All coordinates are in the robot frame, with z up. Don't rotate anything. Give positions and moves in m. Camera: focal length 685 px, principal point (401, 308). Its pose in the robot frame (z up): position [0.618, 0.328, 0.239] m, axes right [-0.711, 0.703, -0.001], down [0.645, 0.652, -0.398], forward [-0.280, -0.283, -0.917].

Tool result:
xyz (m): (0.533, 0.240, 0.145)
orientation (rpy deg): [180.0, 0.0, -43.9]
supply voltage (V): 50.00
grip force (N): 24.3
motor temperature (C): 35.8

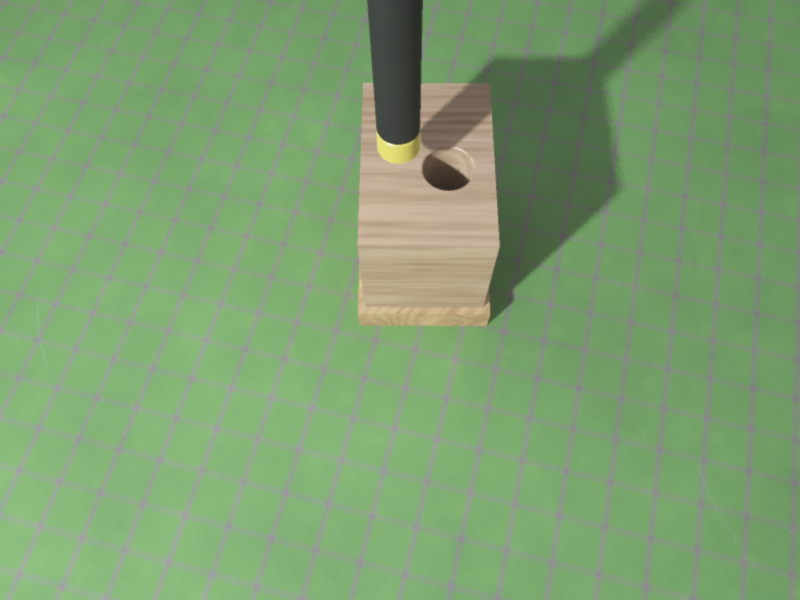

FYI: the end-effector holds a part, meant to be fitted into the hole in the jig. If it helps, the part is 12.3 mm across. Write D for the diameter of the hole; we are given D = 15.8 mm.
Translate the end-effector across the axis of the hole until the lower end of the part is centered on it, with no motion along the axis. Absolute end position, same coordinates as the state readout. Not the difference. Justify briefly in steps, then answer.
Now at (0.533, 0.240, 0.145)
Move by (-0.012, 0.010, 0.000)
x: 0.533 - 0.012 = 0.521
y: 0.240 + 0.010 = 0.250
z: 0.145 + 0.000 = 0.145
Answer: (0.521, 0.250, 0.145)

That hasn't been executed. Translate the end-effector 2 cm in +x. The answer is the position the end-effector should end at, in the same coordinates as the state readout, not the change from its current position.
(0.553, 0.240, 0.145)
